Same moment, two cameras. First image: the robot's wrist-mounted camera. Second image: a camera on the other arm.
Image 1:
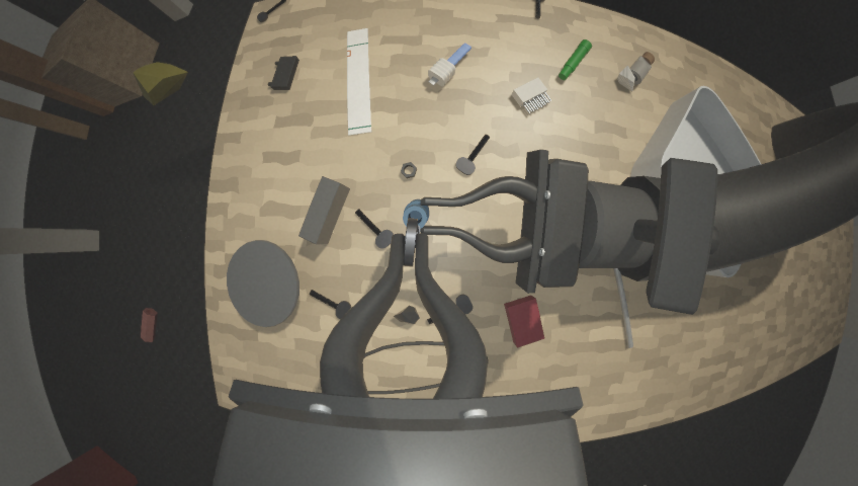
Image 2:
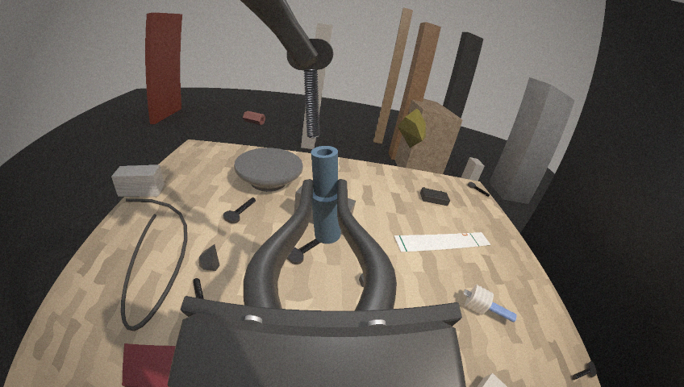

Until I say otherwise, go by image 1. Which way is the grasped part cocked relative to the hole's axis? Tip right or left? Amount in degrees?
0 deg
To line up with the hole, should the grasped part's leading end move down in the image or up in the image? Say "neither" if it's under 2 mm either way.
Up
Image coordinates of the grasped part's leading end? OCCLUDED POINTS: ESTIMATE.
(414, 229)
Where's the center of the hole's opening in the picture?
(414, 218)
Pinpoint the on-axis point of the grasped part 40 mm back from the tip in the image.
(409, 244)
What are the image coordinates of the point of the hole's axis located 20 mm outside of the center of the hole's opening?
(412, 222)
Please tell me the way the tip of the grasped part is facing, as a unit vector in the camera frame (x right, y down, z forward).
[0.01, -0.17, 0.99]
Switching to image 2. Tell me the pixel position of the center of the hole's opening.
(324, 151)
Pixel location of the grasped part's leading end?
(313, 135)
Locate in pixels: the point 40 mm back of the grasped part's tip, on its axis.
(309, 45)
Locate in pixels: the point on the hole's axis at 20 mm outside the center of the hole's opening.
(323, 110)
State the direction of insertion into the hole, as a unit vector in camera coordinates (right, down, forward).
[0.00, 0.81, 0.58]
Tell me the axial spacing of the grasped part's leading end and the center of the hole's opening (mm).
8 mm
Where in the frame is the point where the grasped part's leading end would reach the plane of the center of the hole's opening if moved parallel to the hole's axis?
(314, 152)
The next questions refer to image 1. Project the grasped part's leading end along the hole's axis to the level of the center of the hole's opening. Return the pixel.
(415, 227)
